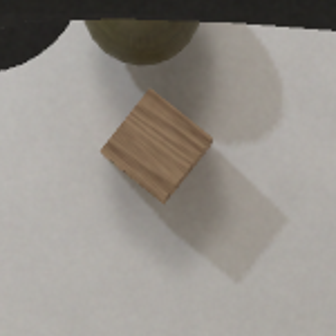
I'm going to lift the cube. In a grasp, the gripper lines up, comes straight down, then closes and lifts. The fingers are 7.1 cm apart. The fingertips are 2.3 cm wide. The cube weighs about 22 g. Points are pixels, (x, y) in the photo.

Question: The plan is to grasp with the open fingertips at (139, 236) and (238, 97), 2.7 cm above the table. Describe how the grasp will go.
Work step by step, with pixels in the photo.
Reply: Way in: clear.
The fingers overlap it by 0.6 cm from their tips.
Width at the pads: 3.3 cm
Once gripped, the pads press on it head-on.
Weight: about 22 g
Center of mass: (157, 147), 1.2 cm horizontally from the middle of where it's gripped
The pads can hold that.
Answer: It's held firmly, and lifts cleanly.
